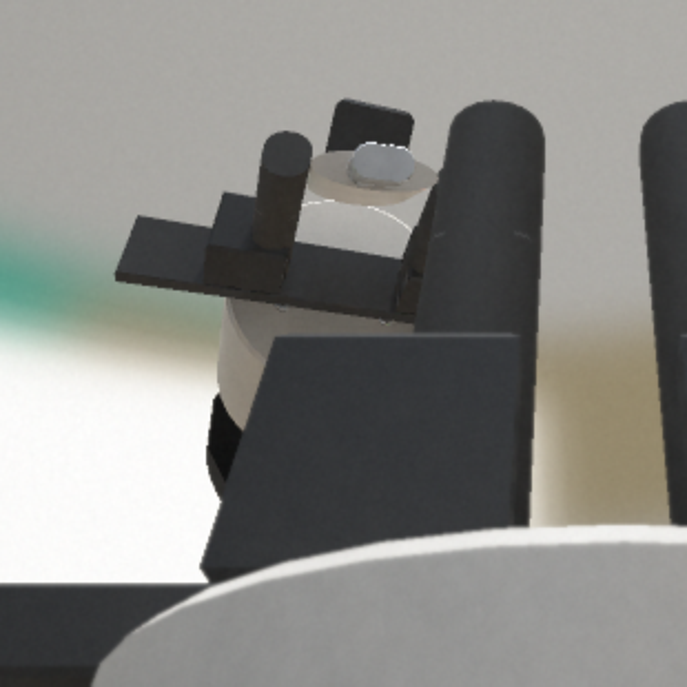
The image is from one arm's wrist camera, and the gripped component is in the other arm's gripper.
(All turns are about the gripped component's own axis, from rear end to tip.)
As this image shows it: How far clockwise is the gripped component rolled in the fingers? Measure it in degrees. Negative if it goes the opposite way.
-4

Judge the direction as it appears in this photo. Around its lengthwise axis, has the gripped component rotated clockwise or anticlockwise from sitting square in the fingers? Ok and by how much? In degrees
4° anticlockwise
